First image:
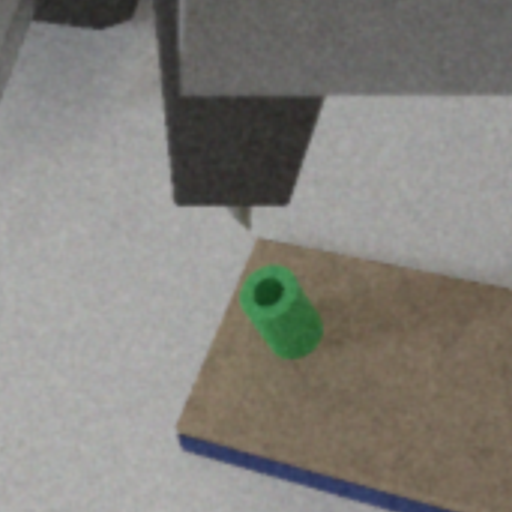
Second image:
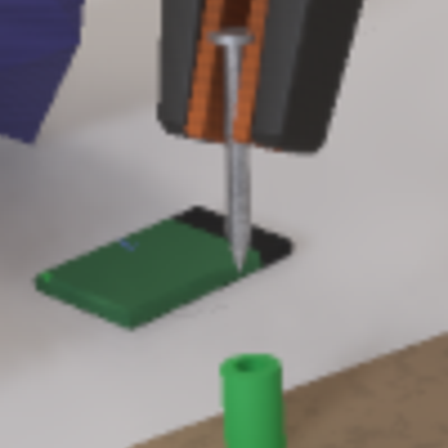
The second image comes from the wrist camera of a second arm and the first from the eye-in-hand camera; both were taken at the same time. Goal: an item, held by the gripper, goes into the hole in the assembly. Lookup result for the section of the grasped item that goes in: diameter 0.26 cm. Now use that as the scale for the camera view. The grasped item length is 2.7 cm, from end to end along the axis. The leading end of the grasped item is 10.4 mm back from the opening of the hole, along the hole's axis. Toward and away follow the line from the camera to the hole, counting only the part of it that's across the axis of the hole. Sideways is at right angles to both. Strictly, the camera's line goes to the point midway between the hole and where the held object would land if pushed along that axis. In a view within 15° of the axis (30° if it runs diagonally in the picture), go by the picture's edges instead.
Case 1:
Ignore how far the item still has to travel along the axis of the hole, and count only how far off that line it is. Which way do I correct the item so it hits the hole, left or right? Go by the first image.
left
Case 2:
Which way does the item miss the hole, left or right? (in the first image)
right
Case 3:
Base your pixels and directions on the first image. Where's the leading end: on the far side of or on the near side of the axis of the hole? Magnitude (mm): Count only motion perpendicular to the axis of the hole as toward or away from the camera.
Far side, 0.6 mm
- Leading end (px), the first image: x=248, y=228
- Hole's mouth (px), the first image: x=268, y=292
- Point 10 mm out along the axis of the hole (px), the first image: x=237, y=246
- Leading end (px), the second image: x=239, y=270
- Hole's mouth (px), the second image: x=250, y=365
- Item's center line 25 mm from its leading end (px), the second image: x=235, y=45
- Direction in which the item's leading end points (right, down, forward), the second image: [0.02, 0.99, 0.12]
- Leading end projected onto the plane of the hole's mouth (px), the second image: x=245, y=358
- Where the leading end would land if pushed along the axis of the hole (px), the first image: x=280, y=278
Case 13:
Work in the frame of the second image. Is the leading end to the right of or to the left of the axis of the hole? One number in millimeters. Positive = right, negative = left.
-0.5
